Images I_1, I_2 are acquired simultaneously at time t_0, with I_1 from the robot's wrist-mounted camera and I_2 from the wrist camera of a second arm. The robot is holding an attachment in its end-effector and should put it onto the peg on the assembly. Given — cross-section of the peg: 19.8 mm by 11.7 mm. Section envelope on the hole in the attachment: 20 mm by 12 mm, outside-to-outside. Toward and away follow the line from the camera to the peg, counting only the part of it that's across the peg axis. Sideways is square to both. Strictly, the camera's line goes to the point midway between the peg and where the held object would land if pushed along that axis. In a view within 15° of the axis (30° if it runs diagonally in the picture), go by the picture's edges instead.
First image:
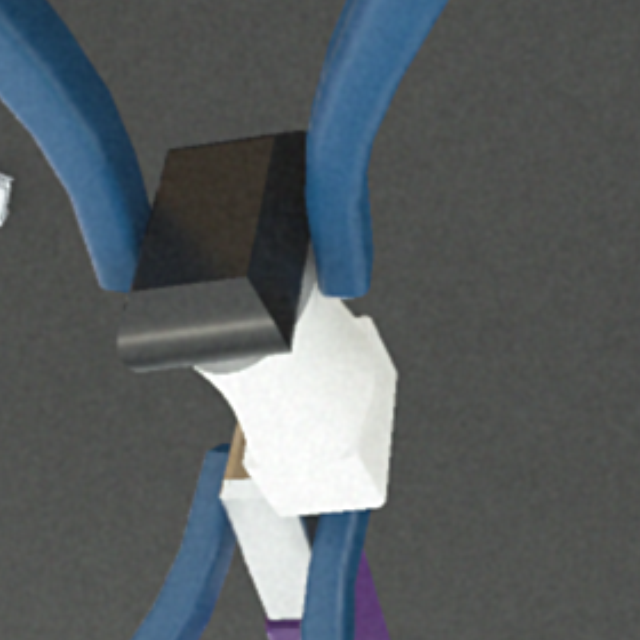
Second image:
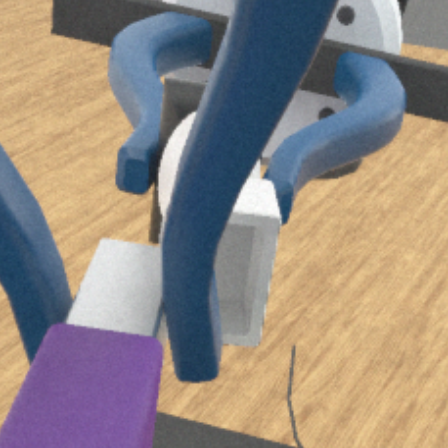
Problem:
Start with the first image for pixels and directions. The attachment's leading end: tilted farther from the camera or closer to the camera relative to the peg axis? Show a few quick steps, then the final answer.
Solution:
If it were straight, the attachment would be seen about 42° from end-on
It's seen about 38° from end-on
Its tail end leans 42 - 38 = 4° closer to the camera, so its leading end points farther from the camera
Final answer: Farther

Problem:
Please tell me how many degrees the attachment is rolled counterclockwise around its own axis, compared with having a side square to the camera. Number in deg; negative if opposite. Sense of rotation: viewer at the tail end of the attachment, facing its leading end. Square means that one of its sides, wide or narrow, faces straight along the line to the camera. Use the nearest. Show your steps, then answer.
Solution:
Across its leading end, its midline runs from [287, 446] to [391, 435]
Square to the camera, that would run from [291, 469] to [386, 412]
So it's rolled about 30° clockwise
Final answer: -30

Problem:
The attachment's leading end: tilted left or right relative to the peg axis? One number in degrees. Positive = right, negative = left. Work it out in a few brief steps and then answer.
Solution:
Leading end at [339, 440]
50 mm back along its center line: [211, 219]
If it were straight, that would be at [265, 181]
The difference has a component of 63.7 px left
At about 8.33 px/mm, that's 63.7 / 8.33 = 7.6 mm
Its tail end leans asin(7.6 / 50) = 9° that way, so its leading end points right
Final answer: +9

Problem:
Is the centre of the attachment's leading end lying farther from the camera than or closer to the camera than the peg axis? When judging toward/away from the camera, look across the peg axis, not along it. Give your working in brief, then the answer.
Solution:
The first image: leading end at [339, 440], peg at [264, 438]
The second image: leading end at [220, 279], peg at [134, 298]
Let g be the gap along the axis, d the offset away from the first image's camera, and s the offset to the right in the first image
s ≈ 10.6 mm
In the first image it looks -4.1 mm out along the axis: 0.68 g + 0.73 d - 0.03 s = -4.1
In the second image it looks 7.3 mm out along the axis: 0.39 g - 0.91 d - 0.18 s = 7.3
Solving: g = 3.6 mm, d = -8.6 mm
Final answer: Closer

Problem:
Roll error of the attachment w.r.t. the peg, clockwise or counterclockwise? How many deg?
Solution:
Clockwise, 1 degree

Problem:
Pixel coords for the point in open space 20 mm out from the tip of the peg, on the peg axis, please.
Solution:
[234, 350]

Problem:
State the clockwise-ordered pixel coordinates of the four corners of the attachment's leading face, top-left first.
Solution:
[297, 380], [397, 368], [385, 507], [276, 517]

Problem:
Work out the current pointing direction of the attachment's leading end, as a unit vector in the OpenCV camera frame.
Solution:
[0.20, 0.63, 0.75]

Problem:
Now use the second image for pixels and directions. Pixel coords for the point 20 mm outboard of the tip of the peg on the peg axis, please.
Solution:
[147, 256]

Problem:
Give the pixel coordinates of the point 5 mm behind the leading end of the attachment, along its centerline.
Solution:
[218, 265]

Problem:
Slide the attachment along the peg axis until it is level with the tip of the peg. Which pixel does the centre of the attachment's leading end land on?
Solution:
[219, 287]

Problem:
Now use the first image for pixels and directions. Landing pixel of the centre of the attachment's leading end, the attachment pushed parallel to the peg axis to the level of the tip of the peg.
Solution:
[343, 456]
